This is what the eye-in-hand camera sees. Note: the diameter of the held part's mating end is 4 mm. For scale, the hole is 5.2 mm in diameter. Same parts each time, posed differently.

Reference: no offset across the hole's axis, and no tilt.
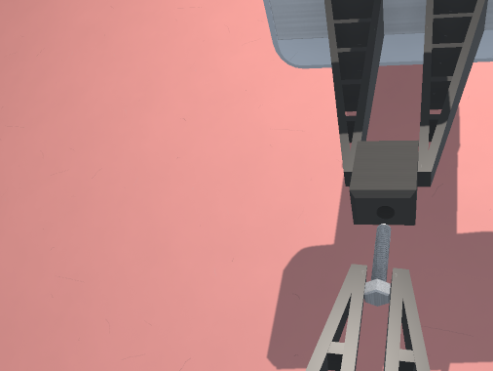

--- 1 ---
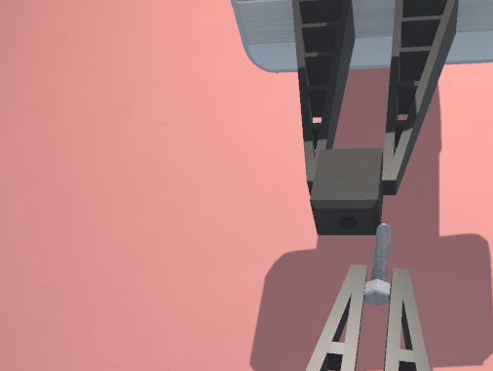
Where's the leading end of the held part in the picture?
(383, 228)
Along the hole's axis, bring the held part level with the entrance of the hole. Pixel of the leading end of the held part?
(384, 228)

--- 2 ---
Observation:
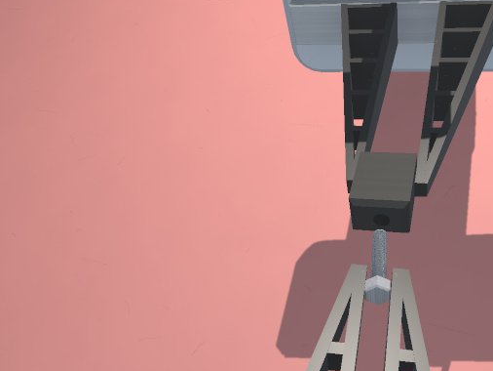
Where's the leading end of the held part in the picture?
(380, 234)
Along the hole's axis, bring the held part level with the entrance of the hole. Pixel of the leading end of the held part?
(385, 204)

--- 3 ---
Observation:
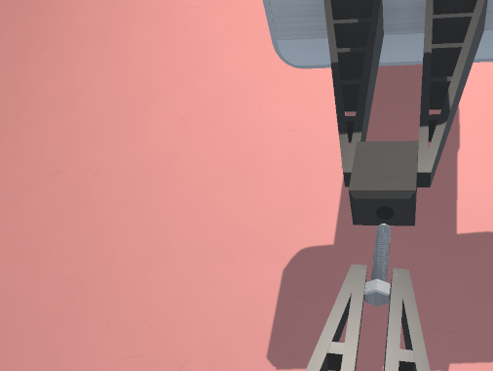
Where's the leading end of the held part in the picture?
(383, 228)
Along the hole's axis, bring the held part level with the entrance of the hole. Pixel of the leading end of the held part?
(385, 213)

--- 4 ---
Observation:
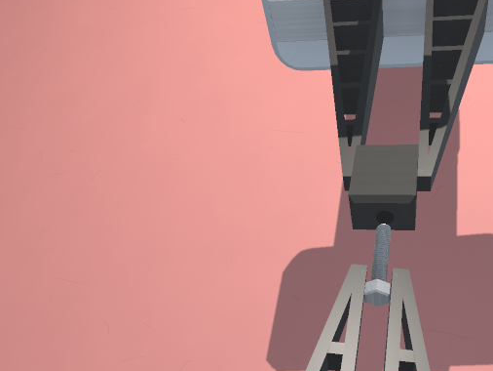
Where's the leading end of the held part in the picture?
(383, 228)
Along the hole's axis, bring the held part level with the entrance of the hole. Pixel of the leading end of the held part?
(385, 217)

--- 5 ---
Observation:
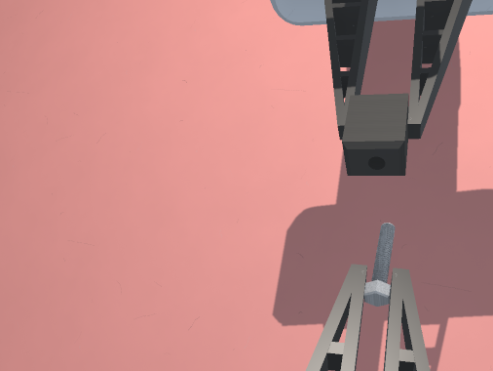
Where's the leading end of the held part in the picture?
(388, 227)
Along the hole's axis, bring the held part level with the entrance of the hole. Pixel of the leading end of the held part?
(393, 164)

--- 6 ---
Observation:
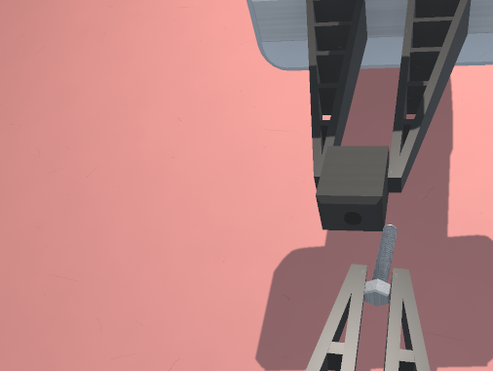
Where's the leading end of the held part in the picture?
(390, 229)
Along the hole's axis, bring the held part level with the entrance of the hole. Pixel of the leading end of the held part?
(391, 221)

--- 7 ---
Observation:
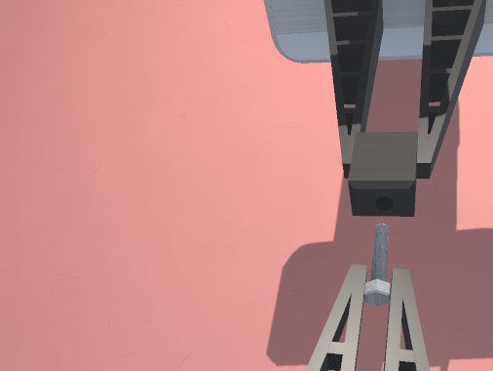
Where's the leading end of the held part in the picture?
(381, 228)
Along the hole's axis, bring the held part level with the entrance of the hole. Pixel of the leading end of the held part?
(384, 208)
